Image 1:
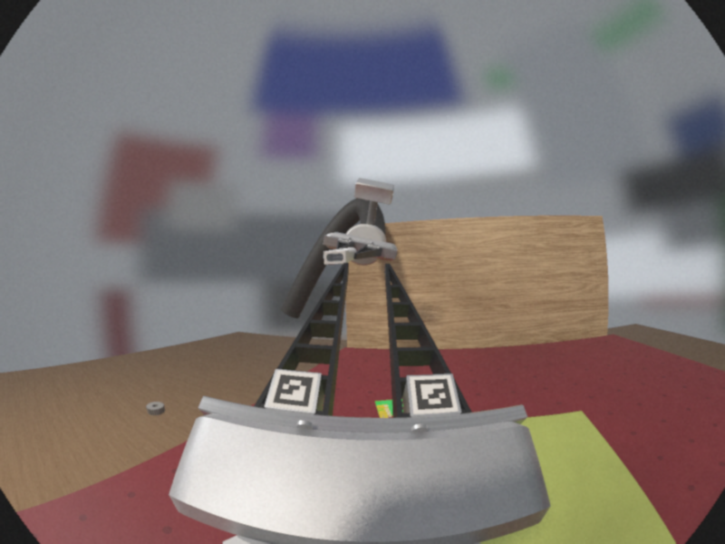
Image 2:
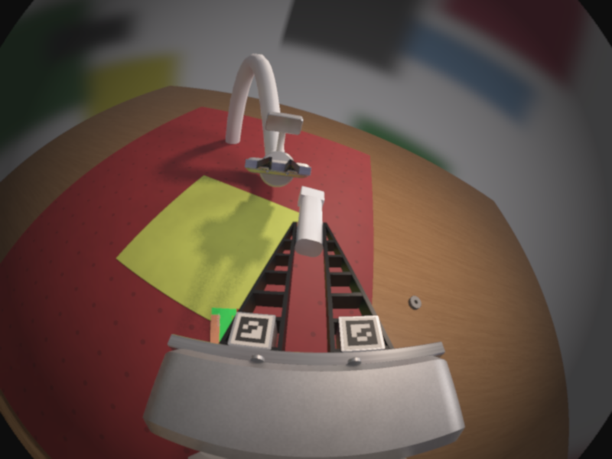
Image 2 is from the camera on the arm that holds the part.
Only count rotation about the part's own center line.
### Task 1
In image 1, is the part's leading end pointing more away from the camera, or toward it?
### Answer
Toward
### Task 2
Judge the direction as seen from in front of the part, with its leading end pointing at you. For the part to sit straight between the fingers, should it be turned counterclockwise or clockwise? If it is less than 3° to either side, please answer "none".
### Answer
Clockwise
